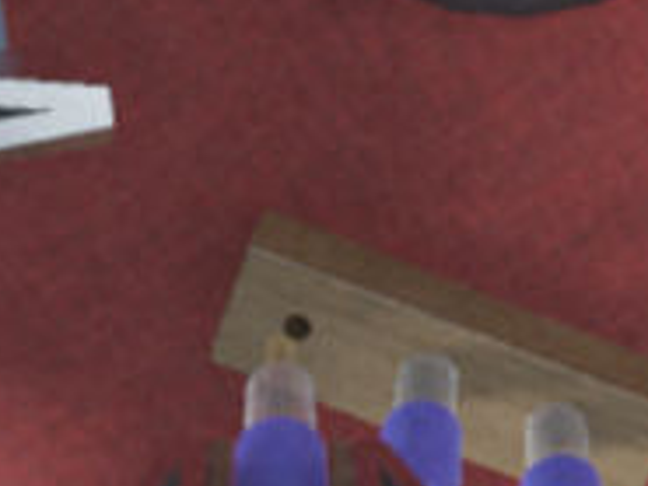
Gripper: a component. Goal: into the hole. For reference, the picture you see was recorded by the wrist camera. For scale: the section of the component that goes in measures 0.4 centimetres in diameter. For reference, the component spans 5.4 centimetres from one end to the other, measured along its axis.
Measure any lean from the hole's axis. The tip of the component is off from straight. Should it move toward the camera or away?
toward
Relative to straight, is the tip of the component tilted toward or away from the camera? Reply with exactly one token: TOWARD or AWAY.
AWAY
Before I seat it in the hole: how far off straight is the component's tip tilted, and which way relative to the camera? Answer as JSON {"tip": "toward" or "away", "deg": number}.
{"tip": "away", "deg": 2}
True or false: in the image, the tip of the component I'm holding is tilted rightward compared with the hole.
False
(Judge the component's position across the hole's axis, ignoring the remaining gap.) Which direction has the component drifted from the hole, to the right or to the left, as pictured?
It has drifted to the left.
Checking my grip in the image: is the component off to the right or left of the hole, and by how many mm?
Left, 1 mm
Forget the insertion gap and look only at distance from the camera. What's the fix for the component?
Move it away from the camera.
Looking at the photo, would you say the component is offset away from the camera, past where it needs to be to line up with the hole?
No
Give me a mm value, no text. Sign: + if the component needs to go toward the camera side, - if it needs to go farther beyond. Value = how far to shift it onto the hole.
-1
